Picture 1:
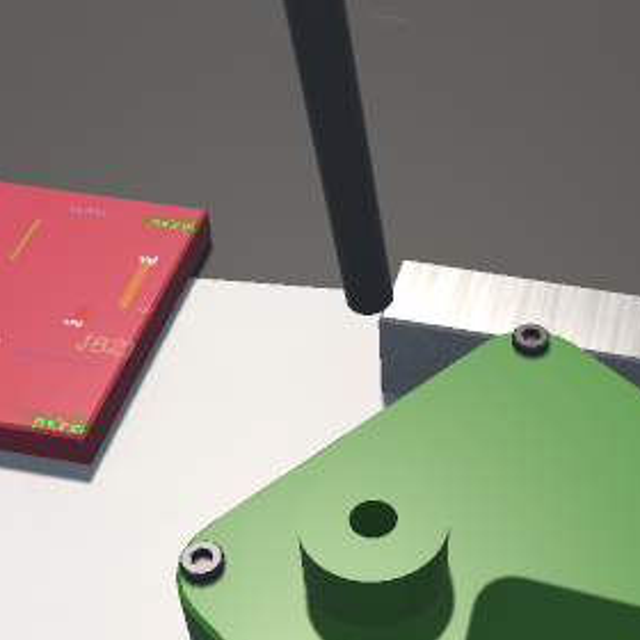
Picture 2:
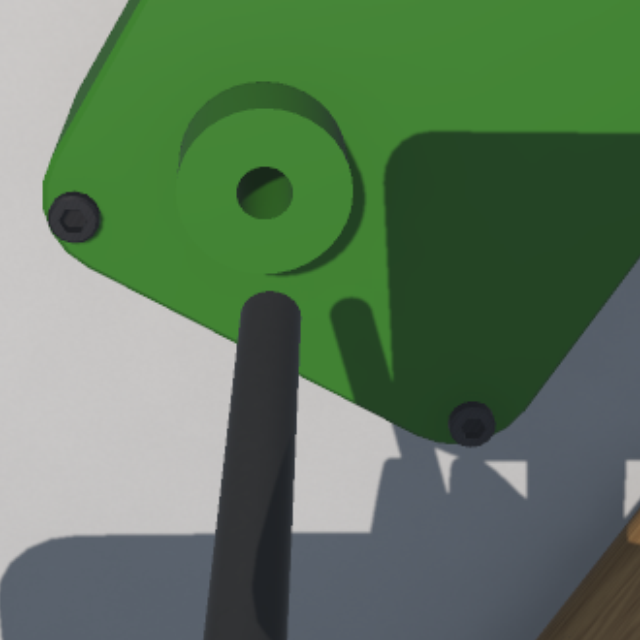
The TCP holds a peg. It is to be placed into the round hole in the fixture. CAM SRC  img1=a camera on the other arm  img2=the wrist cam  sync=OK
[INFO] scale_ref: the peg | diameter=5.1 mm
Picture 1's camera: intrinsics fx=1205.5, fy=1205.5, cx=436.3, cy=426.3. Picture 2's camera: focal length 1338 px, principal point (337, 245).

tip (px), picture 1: (369, 297)
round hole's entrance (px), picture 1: (373, 519)
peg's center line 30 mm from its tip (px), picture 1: (325, 59)
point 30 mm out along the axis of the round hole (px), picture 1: (364, 347)
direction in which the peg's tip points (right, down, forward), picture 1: [0.08, 0.60, 0.80]
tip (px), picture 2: (270, 316)
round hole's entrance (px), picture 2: (264, 193)
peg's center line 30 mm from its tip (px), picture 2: (250, 571)
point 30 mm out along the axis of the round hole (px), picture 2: (269, 315)
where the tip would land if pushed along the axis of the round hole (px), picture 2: (264, 172)
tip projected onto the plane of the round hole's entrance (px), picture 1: (379, 504)
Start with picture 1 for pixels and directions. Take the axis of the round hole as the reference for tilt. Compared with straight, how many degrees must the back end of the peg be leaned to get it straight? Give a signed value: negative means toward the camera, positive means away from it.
+5°
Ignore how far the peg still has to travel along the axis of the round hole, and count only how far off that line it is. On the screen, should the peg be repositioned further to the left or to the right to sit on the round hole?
It should be repositioned further to the left.
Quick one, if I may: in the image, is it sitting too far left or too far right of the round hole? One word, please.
right
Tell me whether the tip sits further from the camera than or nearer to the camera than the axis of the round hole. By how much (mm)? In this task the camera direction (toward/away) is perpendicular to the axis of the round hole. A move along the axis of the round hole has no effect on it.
further, 2 mm
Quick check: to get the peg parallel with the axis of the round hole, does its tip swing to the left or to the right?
left
